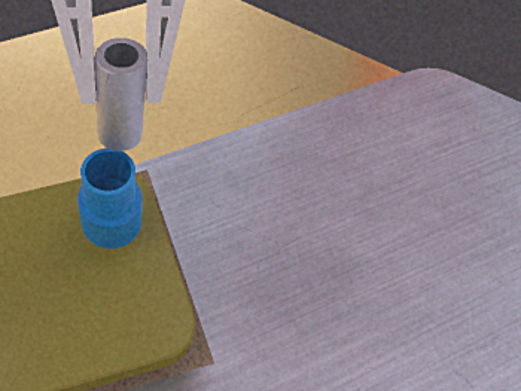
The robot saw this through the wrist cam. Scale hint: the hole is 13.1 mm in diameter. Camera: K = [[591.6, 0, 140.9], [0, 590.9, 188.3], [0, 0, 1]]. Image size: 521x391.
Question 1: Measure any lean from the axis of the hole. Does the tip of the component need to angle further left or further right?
Further right
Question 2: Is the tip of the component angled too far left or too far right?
Too far left
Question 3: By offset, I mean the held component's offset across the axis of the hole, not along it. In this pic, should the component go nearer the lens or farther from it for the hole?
Nearer
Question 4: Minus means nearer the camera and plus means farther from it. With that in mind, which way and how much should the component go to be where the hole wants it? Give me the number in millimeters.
-8.1 mm
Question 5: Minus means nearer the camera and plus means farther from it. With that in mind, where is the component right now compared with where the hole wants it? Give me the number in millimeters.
+8.1 mm
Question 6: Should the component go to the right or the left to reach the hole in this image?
The left
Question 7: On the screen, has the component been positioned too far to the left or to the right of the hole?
It has been positioned too far to the right.
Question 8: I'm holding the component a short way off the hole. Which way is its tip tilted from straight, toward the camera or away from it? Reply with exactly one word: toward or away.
toward
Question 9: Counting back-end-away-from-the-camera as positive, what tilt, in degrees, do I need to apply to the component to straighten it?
-2 degrees
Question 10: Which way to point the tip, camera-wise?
Away from the camera.
